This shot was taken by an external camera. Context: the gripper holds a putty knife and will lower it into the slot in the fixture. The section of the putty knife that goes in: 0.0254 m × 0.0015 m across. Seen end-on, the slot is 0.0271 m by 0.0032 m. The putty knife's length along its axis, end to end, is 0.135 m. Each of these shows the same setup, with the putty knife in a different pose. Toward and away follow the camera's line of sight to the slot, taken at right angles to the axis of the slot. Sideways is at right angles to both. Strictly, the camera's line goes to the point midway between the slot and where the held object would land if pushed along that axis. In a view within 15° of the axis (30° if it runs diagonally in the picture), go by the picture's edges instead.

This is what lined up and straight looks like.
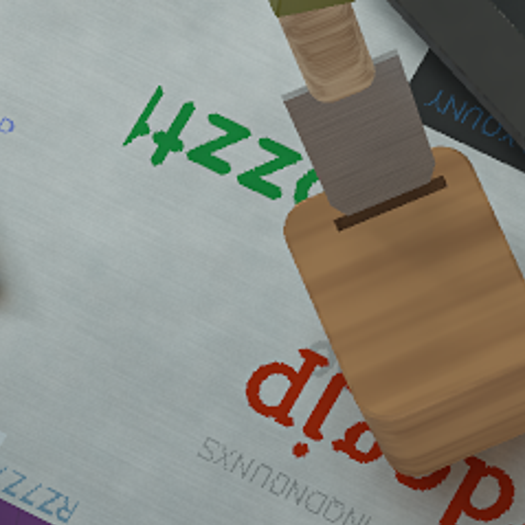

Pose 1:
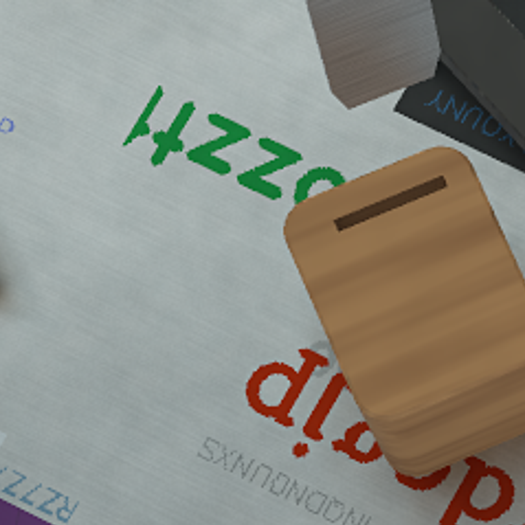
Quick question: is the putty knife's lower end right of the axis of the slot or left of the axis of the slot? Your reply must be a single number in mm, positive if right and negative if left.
9
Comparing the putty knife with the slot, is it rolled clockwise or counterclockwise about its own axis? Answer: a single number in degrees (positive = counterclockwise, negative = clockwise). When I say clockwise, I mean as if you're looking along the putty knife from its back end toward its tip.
1.9
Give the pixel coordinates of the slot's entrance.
[390, 203]

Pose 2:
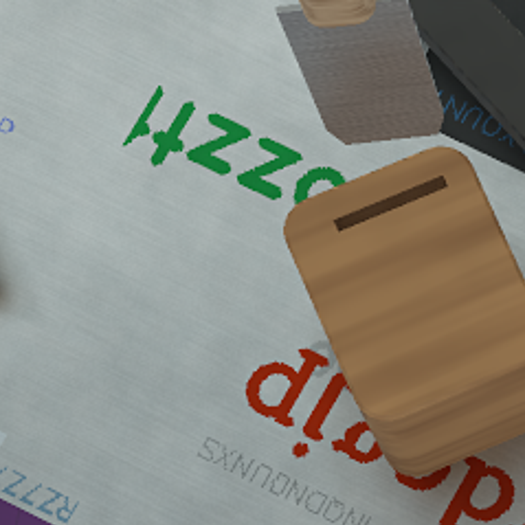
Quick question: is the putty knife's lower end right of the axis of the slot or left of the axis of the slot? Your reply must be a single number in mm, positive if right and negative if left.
5
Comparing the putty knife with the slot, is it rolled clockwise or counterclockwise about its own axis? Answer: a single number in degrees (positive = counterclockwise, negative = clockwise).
-17.4
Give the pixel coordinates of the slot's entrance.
[390, 203]

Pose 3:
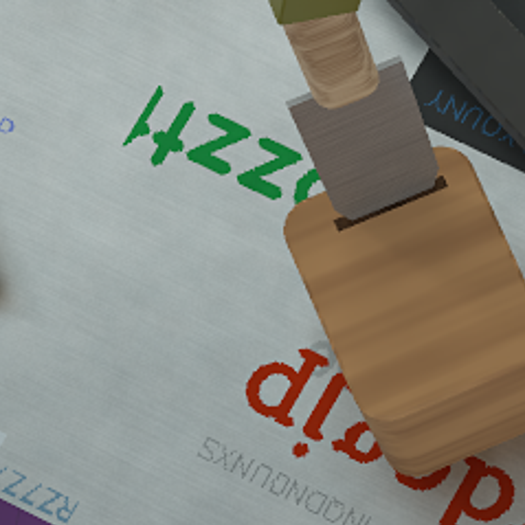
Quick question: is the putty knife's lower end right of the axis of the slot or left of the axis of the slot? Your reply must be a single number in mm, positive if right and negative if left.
0
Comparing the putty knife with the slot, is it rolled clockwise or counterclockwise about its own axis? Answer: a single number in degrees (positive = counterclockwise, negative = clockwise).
0.0
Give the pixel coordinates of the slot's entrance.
[390, 203]

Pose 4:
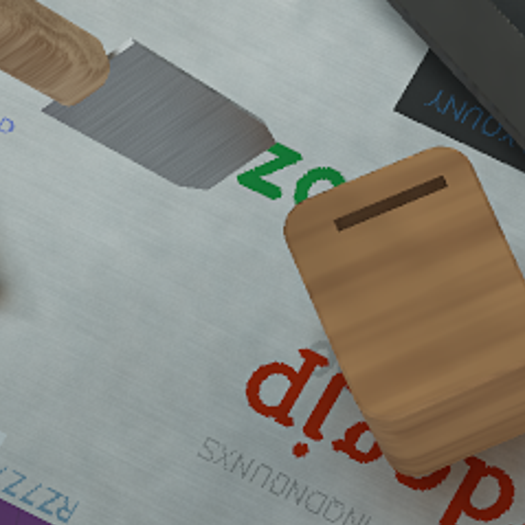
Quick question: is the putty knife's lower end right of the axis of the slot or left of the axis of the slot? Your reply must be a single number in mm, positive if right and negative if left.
-27
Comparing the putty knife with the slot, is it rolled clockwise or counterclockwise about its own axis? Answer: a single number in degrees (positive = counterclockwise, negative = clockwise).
0.0
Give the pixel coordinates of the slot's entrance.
[390, 203]

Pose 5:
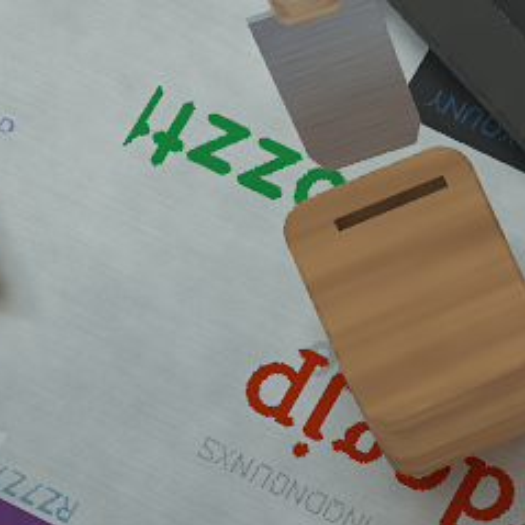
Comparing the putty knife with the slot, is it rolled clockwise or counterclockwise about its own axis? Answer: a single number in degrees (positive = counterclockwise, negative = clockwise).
-4.8
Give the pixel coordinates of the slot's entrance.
[390, 203]

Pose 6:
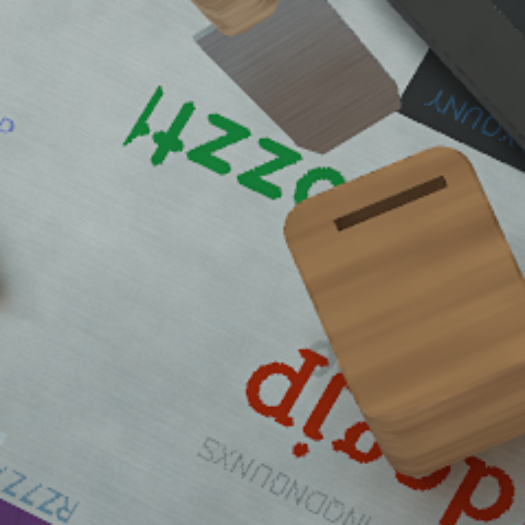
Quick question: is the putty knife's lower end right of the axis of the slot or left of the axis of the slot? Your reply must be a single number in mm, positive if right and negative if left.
0
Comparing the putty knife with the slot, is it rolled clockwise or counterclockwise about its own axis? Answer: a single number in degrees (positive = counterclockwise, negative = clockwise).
2.4
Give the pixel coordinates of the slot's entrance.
[390, 203]

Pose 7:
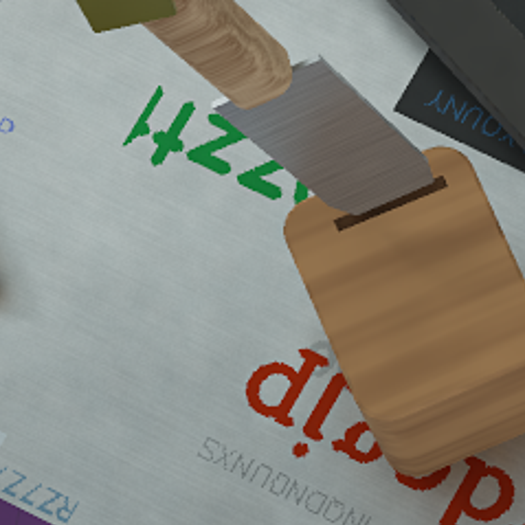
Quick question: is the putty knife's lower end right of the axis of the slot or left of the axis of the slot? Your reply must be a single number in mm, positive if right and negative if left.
1
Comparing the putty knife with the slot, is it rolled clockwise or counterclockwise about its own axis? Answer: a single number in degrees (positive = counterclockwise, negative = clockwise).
-9.1
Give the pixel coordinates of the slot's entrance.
[390, 203]
